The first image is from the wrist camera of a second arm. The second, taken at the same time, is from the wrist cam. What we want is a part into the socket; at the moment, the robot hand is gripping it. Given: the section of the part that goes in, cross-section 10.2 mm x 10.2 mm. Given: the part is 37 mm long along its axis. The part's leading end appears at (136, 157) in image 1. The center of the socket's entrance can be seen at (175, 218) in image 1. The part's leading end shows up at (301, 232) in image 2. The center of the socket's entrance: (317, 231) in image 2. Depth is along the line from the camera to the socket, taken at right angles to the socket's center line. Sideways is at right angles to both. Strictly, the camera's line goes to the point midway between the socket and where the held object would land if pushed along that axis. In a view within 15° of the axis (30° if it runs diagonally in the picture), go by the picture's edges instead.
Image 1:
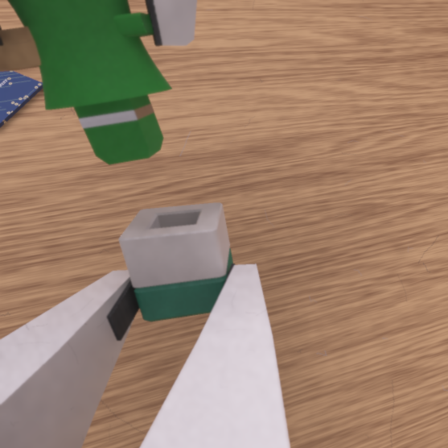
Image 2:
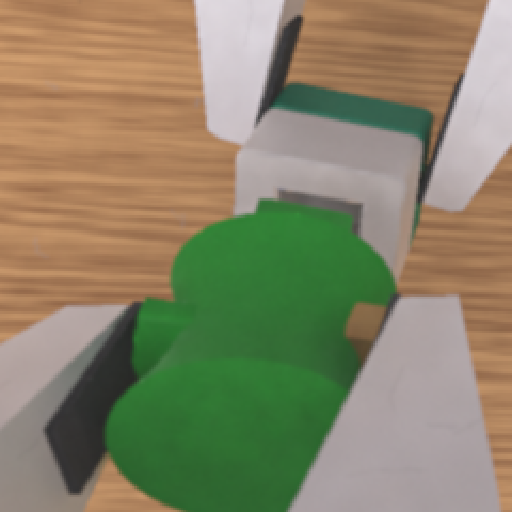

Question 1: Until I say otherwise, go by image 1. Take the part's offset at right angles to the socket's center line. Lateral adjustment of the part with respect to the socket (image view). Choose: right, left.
Right
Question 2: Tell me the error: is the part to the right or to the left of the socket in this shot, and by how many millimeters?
To the left, 4.9 millimeters
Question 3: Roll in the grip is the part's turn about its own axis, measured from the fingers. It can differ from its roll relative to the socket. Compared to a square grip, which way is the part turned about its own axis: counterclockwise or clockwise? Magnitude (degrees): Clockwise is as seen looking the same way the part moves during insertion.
Clockwise, 20°
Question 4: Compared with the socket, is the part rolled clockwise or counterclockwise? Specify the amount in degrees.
Clockwise, 6°
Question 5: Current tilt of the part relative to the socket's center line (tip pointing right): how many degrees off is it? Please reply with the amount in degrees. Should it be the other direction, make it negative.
+7
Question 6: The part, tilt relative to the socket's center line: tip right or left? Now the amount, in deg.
Right, 7°
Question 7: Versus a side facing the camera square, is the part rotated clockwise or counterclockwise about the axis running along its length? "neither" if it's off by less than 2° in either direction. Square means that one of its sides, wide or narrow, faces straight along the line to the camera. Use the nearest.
Clockwise
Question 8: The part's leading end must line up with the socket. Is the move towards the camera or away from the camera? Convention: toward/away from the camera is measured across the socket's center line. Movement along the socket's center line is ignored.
Away
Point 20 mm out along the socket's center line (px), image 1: (156, 140)
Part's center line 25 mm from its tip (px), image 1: (82, 25)
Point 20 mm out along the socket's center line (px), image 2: (274, 315)
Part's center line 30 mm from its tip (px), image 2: (260, 397)
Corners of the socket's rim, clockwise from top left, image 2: (277, 191), (361, 206), (354, 270), (273, 256)
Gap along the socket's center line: 18.7 mm
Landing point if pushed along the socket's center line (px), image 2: (339, 160)
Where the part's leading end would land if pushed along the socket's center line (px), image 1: (157, 237)
